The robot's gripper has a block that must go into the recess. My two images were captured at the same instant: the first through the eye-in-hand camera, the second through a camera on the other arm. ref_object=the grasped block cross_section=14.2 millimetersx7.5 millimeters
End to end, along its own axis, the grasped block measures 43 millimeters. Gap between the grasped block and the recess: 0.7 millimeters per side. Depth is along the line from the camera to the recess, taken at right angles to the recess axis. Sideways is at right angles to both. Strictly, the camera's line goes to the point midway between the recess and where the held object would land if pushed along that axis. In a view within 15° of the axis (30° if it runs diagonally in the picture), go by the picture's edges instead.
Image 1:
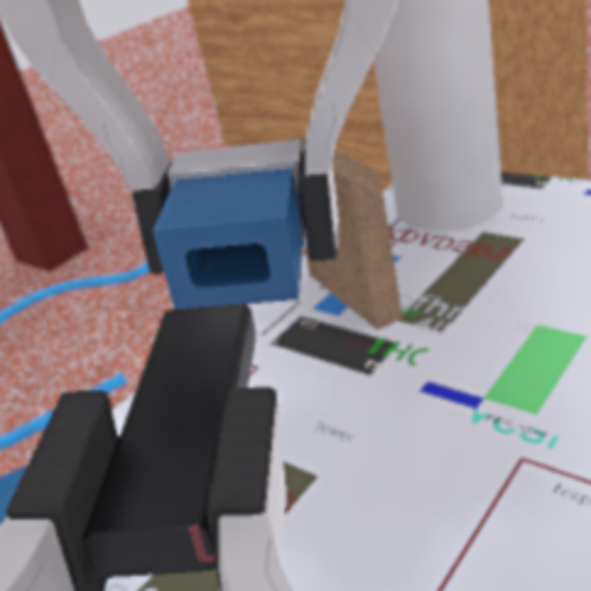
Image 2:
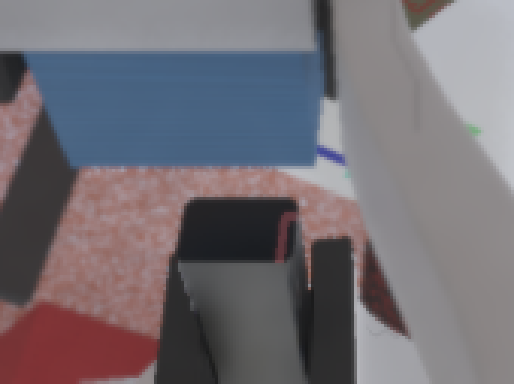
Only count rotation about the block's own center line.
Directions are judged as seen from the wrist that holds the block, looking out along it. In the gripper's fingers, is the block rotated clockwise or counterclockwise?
counterclockwise
